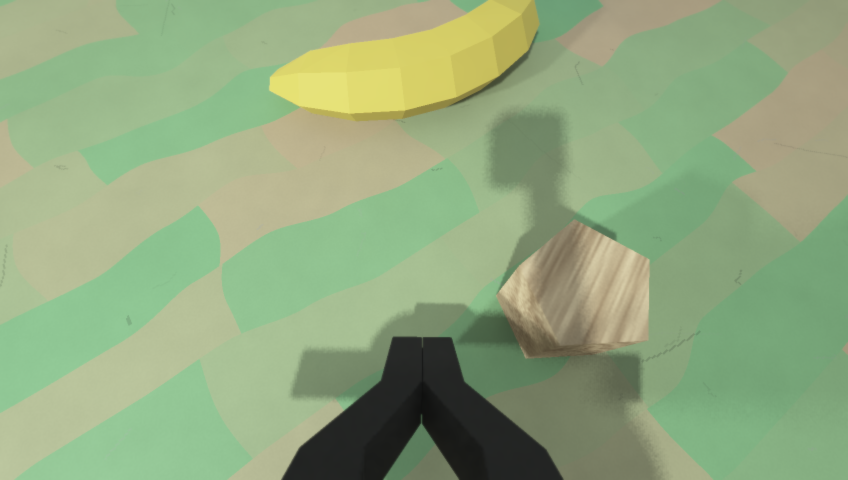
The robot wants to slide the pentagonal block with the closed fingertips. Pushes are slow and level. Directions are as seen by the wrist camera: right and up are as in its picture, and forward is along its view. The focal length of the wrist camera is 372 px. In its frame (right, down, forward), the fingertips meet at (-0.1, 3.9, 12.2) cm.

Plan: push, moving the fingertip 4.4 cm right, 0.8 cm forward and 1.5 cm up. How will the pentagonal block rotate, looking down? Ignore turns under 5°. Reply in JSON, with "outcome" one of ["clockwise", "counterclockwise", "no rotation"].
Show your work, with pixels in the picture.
The push goes from (421, 357) to (546, 306).
In the picture, it goes mostly right.
The center of mass is at (567, 298).
The push's line passes through the center of mass.
Pushing right, through the center of mass, slides it with almost no turn.
Answer: {"outcome": "no rotation"}

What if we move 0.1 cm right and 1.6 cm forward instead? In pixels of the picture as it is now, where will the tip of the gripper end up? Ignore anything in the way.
(424, 344)

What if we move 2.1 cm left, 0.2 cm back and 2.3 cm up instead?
(356, 287)
